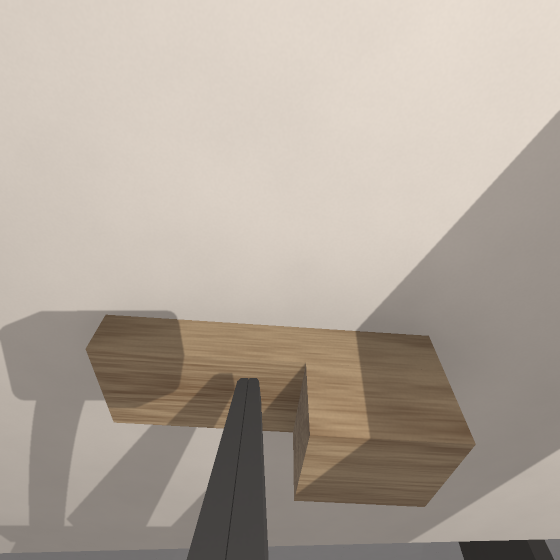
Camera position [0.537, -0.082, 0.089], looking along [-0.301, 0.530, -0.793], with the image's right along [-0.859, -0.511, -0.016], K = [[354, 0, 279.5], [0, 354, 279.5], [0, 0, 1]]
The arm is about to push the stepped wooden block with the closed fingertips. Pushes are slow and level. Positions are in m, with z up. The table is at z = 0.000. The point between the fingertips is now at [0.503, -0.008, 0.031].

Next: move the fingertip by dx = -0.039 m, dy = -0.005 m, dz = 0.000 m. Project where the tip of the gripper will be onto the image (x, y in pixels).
[374, 420]

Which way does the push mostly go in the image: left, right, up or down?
right

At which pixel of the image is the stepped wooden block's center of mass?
[301, 400]

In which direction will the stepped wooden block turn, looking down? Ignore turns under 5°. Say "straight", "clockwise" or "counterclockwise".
clockwise

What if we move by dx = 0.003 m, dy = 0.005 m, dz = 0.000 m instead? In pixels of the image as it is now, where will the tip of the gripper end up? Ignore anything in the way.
[230, 390]

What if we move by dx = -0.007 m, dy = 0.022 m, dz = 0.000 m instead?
[236, 429]

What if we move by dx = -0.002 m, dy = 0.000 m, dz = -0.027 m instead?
[261, 318]
